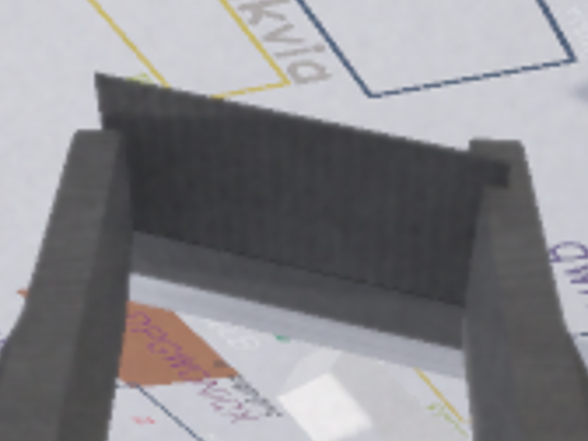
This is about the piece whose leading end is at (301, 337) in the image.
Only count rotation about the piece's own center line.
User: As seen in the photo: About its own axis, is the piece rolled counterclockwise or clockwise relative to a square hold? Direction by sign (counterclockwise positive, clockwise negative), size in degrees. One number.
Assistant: -15
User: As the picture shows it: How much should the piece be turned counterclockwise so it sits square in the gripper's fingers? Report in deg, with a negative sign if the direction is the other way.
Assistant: 15
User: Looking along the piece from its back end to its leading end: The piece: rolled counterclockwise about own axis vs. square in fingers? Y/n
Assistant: No
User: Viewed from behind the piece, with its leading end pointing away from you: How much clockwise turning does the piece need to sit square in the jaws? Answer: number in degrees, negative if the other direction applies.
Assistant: -15
